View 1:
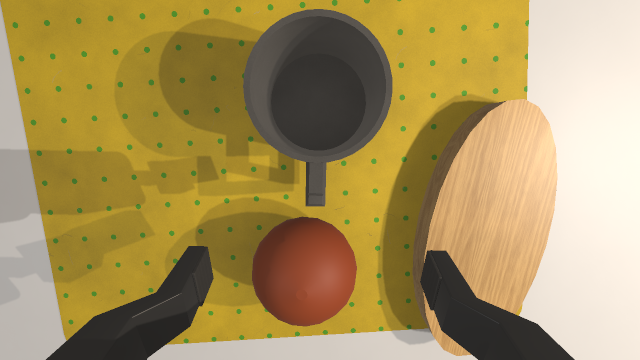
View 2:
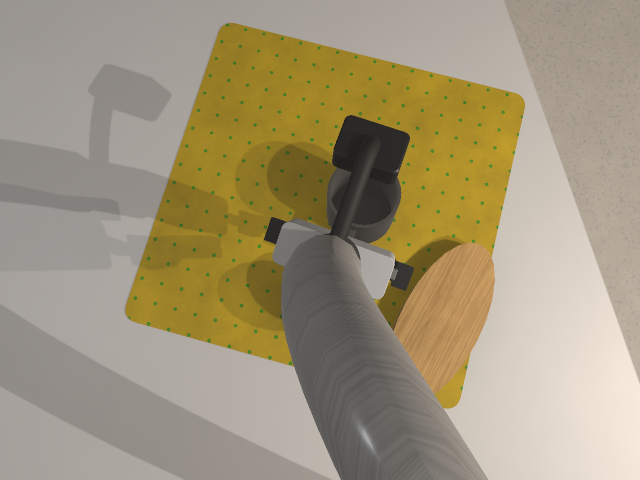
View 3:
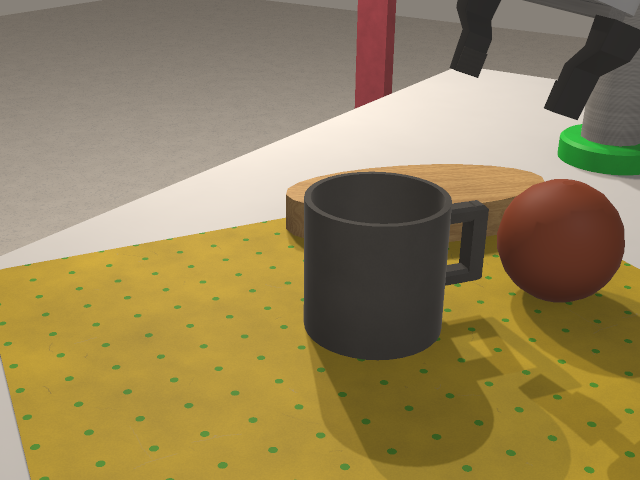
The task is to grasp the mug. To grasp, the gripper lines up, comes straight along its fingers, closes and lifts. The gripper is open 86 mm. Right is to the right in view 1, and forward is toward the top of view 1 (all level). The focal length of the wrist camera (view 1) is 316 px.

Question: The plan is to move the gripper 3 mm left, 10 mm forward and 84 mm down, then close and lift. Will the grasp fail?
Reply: No

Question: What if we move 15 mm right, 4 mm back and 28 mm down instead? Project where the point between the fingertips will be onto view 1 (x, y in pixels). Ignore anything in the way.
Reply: (348, 249)

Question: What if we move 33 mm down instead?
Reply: (317, 238)

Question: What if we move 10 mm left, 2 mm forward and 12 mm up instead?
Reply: (290, 271)

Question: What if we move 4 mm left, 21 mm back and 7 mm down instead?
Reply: (308, 304)

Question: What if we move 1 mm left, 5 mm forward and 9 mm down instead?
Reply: (315, 243)

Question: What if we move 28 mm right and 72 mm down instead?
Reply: (362, 218)

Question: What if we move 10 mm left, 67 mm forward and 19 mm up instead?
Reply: (284, 87)

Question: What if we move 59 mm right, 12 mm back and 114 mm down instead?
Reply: (395, 219)
